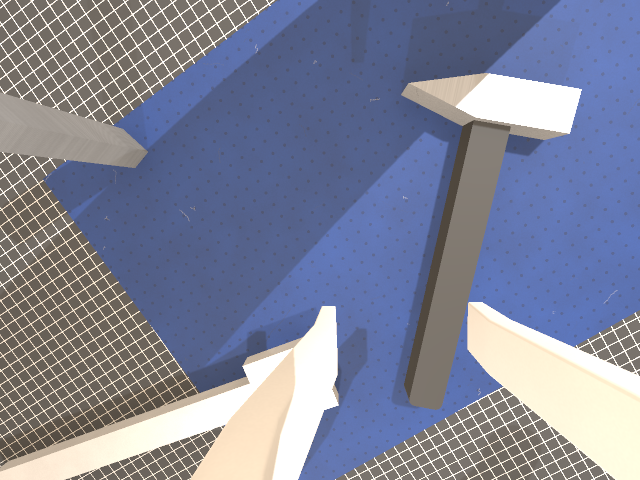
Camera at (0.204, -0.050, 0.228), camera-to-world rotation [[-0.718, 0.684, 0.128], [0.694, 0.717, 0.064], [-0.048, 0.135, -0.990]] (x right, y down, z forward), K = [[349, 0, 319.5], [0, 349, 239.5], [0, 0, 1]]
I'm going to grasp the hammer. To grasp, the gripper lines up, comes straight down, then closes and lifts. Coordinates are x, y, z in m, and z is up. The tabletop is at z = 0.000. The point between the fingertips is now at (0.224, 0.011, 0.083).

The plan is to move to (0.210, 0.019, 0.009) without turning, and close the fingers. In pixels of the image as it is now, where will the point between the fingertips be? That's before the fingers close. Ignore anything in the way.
(404, 278)

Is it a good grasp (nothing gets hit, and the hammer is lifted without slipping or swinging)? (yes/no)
no

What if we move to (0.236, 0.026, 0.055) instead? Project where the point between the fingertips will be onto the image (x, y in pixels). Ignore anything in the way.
(392, 342)

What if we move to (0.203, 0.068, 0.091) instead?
(536, 398)

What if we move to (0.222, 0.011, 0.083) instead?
(403, 325)

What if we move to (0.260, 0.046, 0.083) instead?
(394, 434)

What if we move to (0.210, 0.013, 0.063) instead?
(418, 296)

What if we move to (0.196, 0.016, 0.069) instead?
(447, 283)

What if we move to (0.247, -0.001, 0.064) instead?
(342, 327)

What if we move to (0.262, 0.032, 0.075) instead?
(367, 405)
